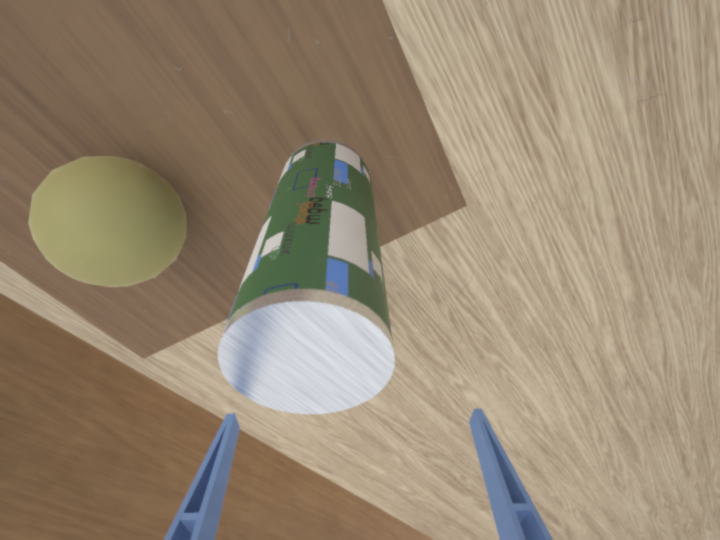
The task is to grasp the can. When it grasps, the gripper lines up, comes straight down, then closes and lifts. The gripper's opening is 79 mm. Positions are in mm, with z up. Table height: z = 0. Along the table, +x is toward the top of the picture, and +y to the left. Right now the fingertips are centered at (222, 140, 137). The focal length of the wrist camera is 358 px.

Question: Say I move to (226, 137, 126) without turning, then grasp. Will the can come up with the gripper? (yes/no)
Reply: no

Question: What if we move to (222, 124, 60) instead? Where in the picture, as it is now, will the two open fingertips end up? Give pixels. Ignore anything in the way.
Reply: (304, 276) and (459, 275)

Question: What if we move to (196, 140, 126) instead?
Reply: (256, 429) and (450, 425)

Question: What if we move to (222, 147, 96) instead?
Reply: (244, 329) and (428, 327)

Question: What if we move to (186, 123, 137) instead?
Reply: (299, 468) and (496, 463)

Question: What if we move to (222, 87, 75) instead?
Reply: (379, 294) and (542, 292)

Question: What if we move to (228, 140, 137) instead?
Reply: (233, 410) and (474, 405)

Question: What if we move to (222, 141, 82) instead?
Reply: (263, 306) and (435, 304)

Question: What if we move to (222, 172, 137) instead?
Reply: (137, 423) and (374, 418)
